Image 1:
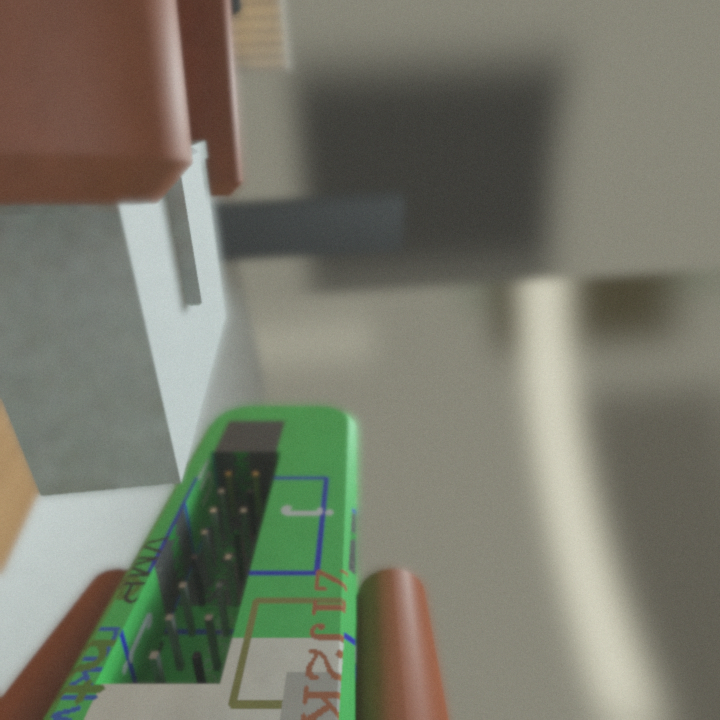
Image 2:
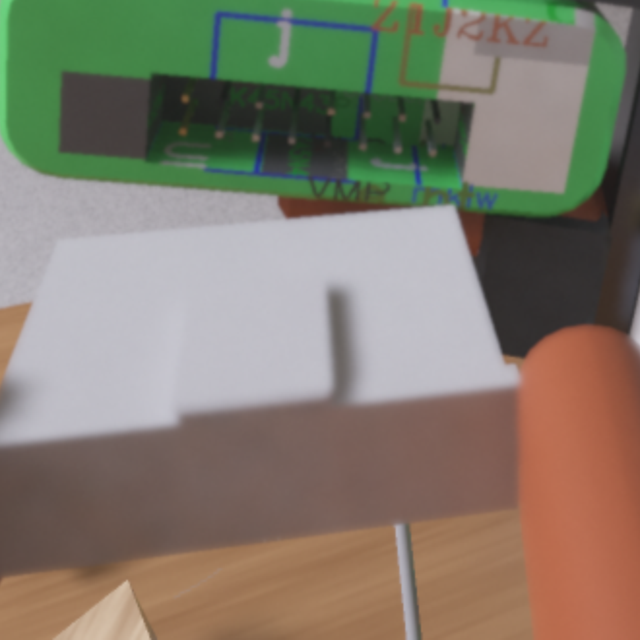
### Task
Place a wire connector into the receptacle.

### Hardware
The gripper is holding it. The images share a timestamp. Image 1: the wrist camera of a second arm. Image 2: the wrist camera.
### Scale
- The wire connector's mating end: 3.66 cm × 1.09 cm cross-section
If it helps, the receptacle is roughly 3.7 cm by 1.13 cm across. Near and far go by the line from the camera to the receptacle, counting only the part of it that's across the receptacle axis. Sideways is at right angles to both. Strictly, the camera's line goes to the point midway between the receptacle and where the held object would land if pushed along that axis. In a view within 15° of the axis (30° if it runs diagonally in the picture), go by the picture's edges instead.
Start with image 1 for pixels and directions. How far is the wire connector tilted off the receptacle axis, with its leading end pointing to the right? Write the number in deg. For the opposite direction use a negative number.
+2

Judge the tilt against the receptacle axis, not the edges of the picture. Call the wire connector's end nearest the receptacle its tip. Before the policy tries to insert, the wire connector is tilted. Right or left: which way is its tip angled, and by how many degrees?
Right, 2 degrees

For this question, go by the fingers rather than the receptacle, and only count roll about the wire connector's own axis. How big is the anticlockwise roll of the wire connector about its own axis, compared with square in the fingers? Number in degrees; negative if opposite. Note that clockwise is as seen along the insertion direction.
-2

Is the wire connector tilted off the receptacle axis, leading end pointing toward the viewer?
No

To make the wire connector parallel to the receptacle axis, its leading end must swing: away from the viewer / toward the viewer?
Toward

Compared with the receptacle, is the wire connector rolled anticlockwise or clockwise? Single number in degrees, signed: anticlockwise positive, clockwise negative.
+8

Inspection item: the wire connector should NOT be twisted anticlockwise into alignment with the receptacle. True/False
True

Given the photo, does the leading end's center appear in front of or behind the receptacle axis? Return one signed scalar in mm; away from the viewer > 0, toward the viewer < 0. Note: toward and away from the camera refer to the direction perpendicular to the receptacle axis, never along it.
+4.5

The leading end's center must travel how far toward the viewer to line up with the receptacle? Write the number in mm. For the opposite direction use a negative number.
+4.5
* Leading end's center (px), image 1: (162, 381)
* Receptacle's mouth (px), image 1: (214, 535)
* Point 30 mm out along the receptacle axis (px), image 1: (179, 306)
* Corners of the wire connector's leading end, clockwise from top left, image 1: (151, 322), (227, 318), (181, 485), (41, 499)
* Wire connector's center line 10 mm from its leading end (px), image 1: (144, 299)
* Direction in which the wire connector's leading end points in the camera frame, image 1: [0.00, 0.89, 0.46]
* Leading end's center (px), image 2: (264, 269)
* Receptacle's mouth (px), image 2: (310, 132)
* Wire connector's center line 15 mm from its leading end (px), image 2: (261, 384)
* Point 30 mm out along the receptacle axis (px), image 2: (294, 298)
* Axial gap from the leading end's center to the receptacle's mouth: 20.1 mm
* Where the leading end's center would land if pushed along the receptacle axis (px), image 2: (281, 164)
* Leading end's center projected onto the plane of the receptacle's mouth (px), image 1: (187, 518)
